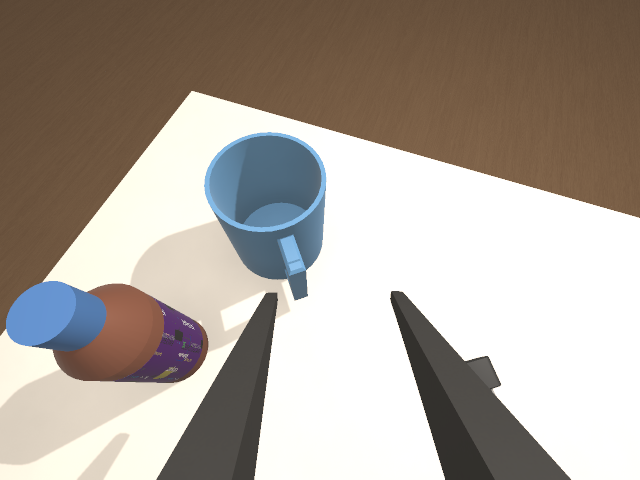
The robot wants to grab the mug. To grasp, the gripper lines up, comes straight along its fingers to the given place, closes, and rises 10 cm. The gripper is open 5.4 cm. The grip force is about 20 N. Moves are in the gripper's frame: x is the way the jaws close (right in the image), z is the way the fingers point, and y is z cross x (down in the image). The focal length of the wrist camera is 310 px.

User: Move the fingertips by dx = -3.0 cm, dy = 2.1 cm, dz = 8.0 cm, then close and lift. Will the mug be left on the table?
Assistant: No.

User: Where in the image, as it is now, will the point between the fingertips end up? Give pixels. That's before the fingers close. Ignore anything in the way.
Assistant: [285, 256]

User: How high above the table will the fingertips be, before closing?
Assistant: 7.1 cm

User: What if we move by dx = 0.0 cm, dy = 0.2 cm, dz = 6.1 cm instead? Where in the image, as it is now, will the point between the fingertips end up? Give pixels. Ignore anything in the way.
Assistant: [328, 244]

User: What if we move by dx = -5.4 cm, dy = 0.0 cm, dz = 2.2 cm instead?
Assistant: [231, 273]

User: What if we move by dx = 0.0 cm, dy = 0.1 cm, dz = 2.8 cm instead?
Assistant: [331, 269]

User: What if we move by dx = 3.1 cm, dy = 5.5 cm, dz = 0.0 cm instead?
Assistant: [388, 377]

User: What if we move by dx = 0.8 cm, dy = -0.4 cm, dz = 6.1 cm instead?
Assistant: [340, 236]

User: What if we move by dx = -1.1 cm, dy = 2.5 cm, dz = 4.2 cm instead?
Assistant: [311, 289]

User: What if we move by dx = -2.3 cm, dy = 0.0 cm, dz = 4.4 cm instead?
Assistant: [291, 253]

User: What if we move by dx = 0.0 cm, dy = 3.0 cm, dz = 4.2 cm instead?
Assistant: [328, 296]
